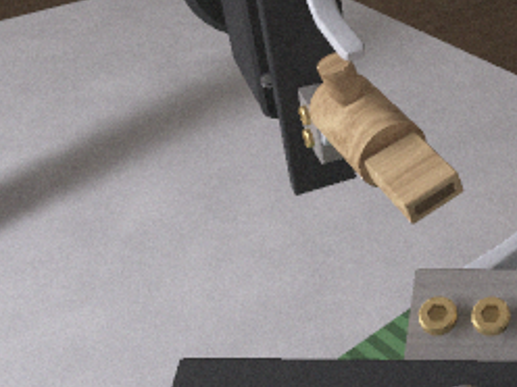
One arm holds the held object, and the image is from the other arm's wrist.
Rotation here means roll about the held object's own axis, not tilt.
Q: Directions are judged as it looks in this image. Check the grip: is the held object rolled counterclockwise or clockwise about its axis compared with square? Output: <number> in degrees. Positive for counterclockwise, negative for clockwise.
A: 14
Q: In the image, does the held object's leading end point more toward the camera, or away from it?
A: Toward
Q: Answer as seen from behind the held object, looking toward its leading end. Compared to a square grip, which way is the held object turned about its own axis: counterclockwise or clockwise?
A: Clockwise
